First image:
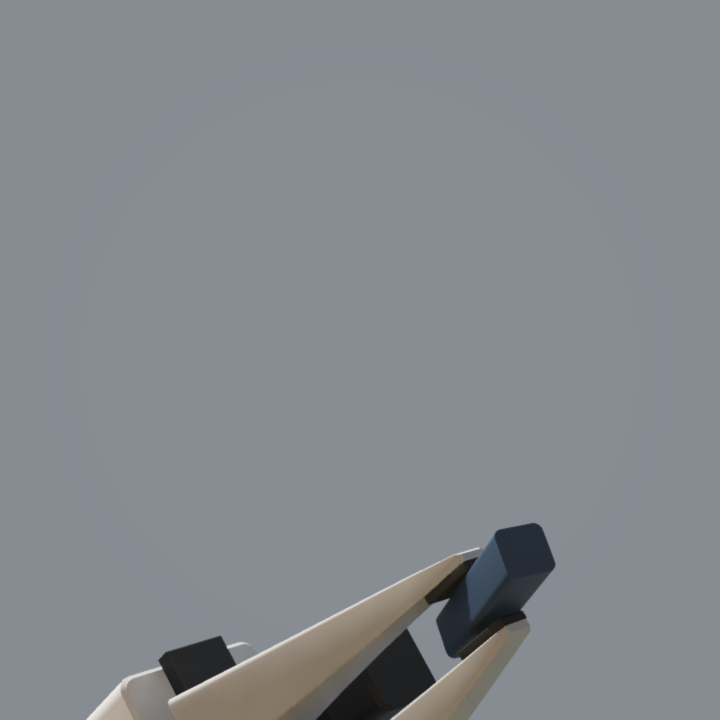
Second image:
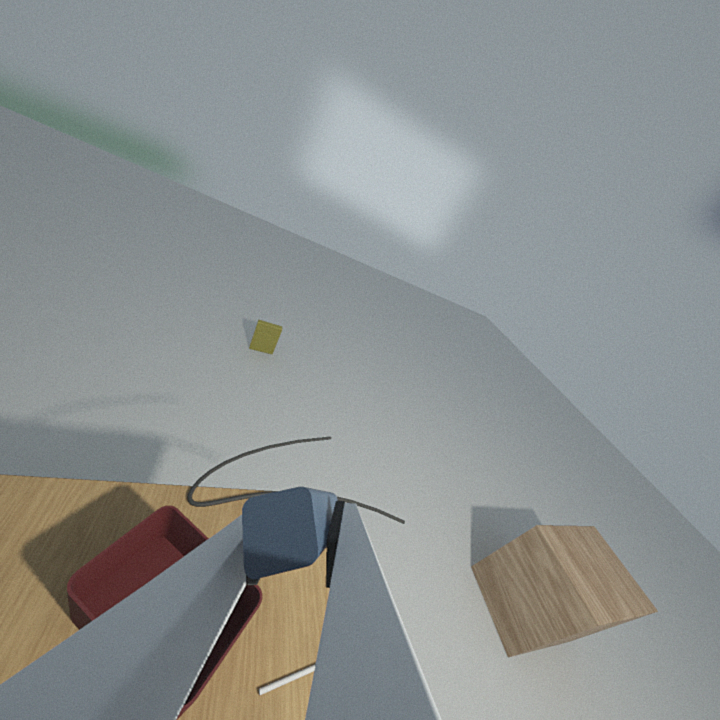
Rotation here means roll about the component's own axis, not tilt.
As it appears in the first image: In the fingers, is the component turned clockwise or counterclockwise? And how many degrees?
13.5 degrees clockwise
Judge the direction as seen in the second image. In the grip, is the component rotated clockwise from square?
No
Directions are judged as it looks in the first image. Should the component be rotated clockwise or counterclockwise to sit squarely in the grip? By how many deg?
13.5 degrees counterclockwise
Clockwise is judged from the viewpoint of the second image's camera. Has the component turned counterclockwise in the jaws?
Yes
